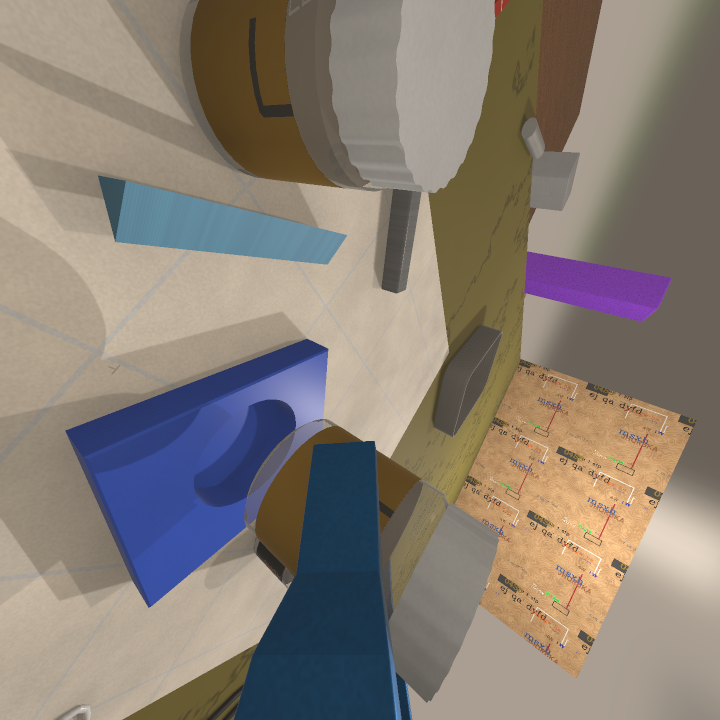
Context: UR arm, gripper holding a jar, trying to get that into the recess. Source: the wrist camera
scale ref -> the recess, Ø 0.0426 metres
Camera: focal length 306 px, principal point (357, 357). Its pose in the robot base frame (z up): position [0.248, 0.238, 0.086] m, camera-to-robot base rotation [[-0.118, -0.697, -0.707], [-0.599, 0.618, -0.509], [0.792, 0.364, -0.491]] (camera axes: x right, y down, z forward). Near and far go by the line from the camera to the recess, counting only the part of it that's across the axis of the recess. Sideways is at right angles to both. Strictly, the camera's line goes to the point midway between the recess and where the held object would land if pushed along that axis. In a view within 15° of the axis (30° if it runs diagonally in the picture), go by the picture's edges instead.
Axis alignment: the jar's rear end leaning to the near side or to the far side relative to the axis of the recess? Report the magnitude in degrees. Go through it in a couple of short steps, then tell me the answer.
If it were straight, the jar would be seen about 61° from end-on
It's seen about 64° from end-on
Its rear end leans 64 - 61 = 3° to the far side, so its leading end points to the near side
=> Far side, 3°
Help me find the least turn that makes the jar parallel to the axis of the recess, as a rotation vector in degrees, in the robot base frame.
[0, 3, 0]
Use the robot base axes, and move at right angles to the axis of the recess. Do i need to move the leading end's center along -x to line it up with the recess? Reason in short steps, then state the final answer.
Move toward the bottom of the picture ≈ 3.5 mm, along [-0.14, 0.99, 0.00]
Move to the far side ≈ 9.8 mm, along [-0.99, -0.14, 0.00]
x: 3.5 × -0.14 + 9.8 × -0.99 = -10.2 mm
=> Yes
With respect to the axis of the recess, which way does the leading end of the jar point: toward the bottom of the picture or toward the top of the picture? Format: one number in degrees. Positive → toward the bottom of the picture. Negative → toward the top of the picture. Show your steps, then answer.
Leading end at (292, 470)
50 mm back along its center line: (443, 590)
If it were straight, that would be at (443, 590)
The difference has a component of 0.5 px toward the bottom of the picture
At about 4.87 px/mm, that's 0.5 / 4.87 = 0.1 mm
Its rear end leans asin(0.1 / 50) = 0° that way
=> 0
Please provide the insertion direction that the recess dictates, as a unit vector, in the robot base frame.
[0.00, 0.00, -1.00]
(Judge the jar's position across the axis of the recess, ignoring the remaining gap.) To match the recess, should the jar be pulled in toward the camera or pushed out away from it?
Pushed out
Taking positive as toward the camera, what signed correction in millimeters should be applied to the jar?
-9.8 mm
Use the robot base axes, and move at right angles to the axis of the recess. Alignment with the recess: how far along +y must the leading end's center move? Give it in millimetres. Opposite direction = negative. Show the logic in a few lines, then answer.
Move toward the bottom of the picture ≈ 3.5 mm, along [-0.14, 0.99, 0.00]
Move to the far side ≈ 9.8 mm, along [-0.99, -0.14, 0.00]
y: 3.5 × 0.99 + 9.8 × -0.14 = 2.1 mm
=> 2.1
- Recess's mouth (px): (252, 452)
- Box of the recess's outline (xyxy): [193, 399, 295, 506]
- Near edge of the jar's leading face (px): (271, 451)
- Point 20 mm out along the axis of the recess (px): (289, 483)
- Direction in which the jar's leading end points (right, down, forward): [-0.80, -0.39, 0.46]
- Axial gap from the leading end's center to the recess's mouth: 23.2 mm
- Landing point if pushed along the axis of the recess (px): (246, 433)
